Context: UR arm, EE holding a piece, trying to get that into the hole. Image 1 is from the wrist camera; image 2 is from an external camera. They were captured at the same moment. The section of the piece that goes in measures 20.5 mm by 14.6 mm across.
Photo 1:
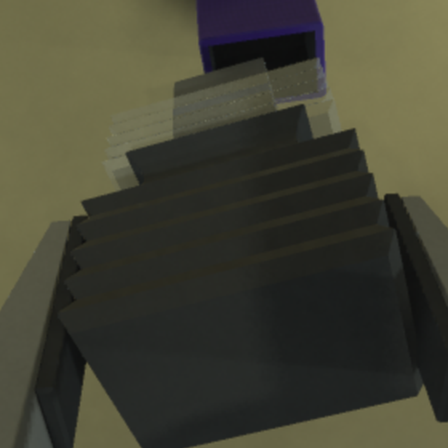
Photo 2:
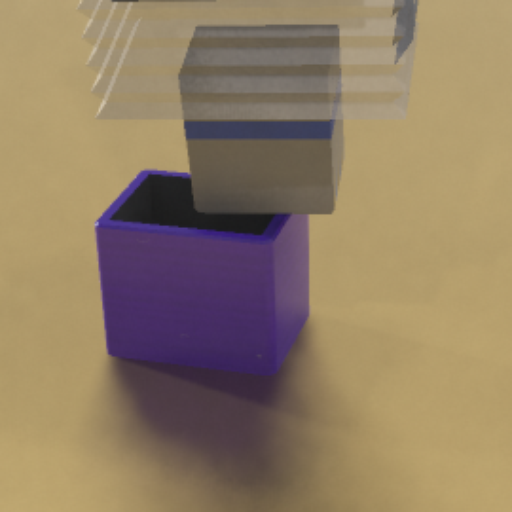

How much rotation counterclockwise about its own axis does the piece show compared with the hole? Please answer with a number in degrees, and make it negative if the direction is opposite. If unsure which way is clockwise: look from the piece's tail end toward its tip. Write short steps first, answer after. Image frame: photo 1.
Across its tip, its midline runs from [186, 106] to [268, 84]
Matched to the hole, that would run from [185, 101] to [269, 89]
So it's rolled about 8° counterclockwise
Answer: 8
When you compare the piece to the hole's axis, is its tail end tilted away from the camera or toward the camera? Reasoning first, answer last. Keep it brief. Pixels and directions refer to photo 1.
Tip at [227, 95]
50 mm back along its center line: [242, 244]
If it were straight, that would be at [247, 276]
The difference has a component of 29.4 px toward the camera
At about 3.61 px/mm, that's 29.4 / 3.61 = 8.1 mm
Its tail end leans asin(8.1 / 50) = 9° that way, so its tip points away from the camera
Answer: toward
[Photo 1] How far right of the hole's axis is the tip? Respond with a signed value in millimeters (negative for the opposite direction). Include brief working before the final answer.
Tip at [227, 95], hole at [265, 70]
Gap along the axis ≈ 1.5 mm
Pushed straight in, it lands at [226, 91]
Its miss has a component of 41.0 px left
Scale that way ≈ 4.39 px/mm
Offset = 41.0 / 4.39 = 9.3 mm
Answer: -9.3
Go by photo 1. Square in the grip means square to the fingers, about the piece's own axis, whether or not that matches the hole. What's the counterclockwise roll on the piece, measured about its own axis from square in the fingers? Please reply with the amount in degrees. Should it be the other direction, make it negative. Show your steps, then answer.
Across its tip, its midline runs from [186, 106] to [268, 84]
Square in the fingers, that would run from [184, 98] to [269, 92]
So it's rolled about 13° counterclockwise
Answer: 13
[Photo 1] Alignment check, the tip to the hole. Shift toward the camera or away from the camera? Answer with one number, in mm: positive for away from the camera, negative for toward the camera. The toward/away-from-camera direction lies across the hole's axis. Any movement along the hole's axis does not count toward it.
-4.4
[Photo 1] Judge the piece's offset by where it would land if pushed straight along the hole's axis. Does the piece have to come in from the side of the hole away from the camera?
Yes
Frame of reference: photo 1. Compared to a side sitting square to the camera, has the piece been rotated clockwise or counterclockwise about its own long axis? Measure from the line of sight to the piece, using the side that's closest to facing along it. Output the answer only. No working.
counterclockwise
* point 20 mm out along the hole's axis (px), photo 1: [276, 129]
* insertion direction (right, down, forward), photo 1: [-0.08, -0.67, 0.74]
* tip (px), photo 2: [271, 187]
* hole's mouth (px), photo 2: [203, 203]
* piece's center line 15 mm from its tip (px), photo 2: [263, 96]
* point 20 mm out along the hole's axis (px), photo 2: [196, 71]
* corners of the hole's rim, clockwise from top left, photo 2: [149, 173], [294, 187], [261, 235], [108, 220]
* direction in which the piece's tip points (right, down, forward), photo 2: [0.08, 0.71, 0.70]
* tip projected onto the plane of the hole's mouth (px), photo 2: [271, 196]
